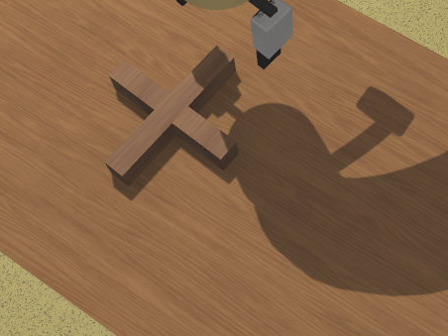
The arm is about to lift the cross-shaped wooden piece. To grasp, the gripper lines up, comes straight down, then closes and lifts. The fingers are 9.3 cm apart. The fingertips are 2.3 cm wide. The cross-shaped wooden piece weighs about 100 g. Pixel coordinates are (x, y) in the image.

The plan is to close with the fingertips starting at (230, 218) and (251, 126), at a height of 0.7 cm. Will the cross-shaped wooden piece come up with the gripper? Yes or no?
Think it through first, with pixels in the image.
Way in: clear.
The fingers overlap it by 2.0 cm from their tips.
They only catch its edge, so the first finger pushes it aside.
Answer: No
